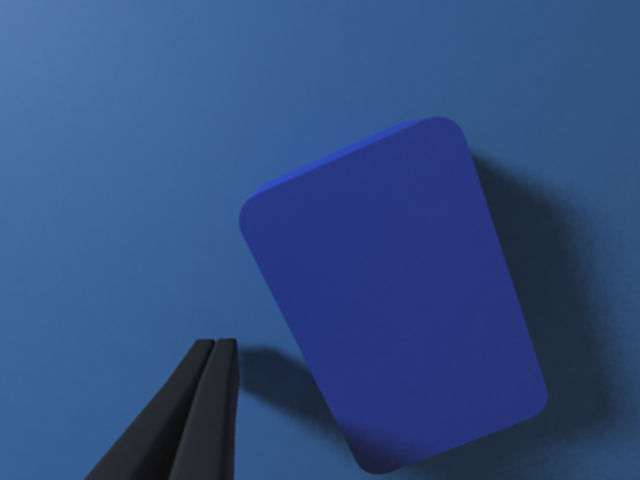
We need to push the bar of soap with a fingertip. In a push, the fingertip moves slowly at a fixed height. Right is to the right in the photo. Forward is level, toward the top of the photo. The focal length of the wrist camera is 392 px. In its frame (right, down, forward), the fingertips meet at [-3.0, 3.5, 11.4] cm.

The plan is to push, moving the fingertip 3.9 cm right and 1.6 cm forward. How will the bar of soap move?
It slides along with almost no turn.
